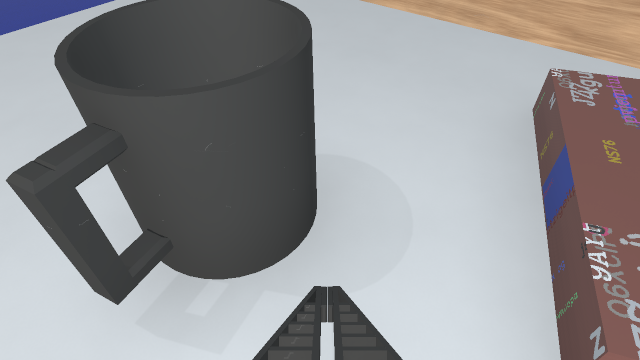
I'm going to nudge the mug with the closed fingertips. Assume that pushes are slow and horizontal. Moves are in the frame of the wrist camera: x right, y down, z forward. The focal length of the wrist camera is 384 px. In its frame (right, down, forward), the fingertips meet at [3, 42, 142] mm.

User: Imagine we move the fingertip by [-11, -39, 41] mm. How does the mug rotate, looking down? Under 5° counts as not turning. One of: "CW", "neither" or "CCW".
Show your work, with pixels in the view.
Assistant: The push goes from [327, 293] to [302, 186].
In the view, it goes mostly up.
The center of mass is at [210, 156]. Projected to the push's height, it's at [220, 192].
The push's line passes right of the center of mass.
Pushing up, right of the center of mass, turns it counterclockwise.
Answer: CCW

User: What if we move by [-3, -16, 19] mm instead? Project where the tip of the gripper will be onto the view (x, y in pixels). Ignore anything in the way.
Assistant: [319, 241]
